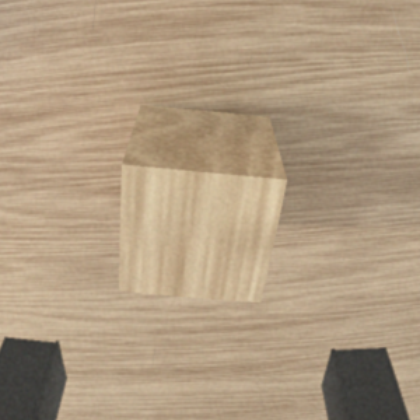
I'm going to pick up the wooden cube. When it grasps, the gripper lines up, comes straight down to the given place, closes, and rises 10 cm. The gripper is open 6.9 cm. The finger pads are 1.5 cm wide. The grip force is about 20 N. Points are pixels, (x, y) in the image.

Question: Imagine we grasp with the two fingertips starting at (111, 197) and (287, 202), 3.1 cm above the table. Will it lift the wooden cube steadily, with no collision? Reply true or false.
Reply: true
